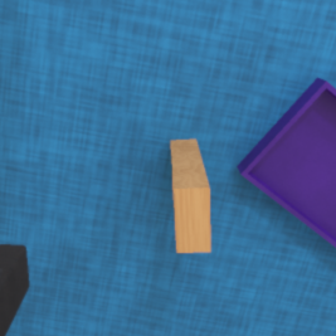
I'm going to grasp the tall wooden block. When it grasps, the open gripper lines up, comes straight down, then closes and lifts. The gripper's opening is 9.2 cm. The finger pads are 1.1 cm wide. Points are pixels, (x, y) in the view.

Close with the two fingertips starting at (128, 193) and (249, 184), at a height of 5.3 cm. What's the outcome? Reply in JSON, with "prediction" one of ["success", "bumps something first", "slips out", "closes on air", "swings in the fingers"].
{"prediction": "success"}
